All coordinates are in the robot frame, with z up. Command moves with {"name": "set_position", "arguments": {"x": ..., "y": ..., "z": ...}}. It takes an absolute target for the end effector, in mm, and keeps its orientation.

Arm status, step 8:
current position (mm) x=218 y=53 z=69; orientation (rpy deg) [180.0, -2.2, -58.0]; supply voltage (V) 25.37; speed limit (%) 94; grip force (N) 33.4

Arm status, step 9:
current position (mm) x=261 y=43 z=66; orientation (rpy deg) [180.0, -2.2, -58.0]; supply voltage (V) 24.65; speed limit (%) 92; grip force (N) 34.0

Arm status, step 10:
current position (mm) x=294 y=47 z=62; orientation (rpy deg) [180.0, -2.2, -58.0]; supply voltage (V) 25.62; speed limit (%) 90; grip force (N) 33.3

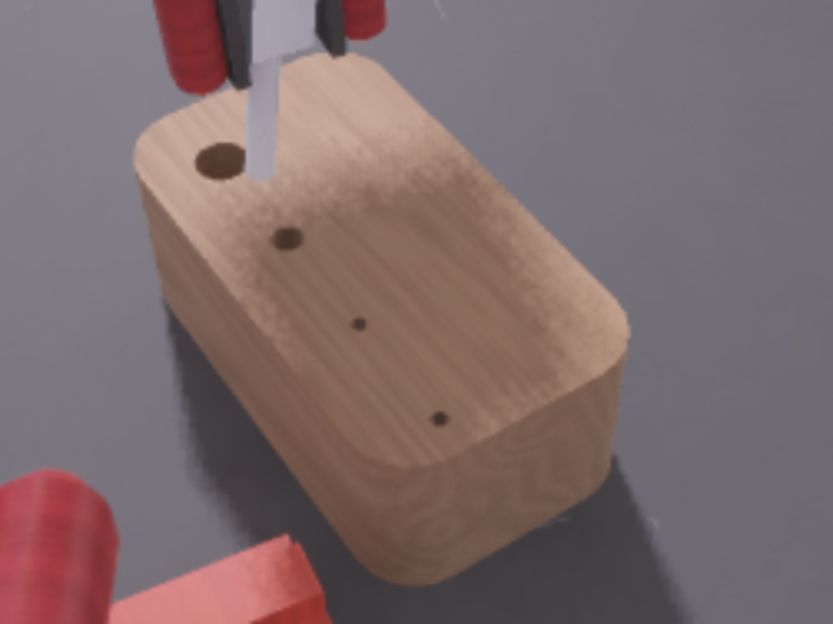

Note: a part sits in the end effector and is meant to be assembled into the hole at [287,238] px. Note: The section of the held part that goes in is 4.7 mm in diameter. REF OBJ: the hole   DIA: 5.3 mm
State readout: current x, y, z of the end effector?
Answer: x=294 y=47 z=62
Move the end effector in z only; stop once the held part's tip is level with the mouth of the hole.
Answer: {"name": "set_position", "arguments": {"x": 294, "y": 47, "z": 54}}
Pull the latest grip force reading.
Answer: 33.3 N
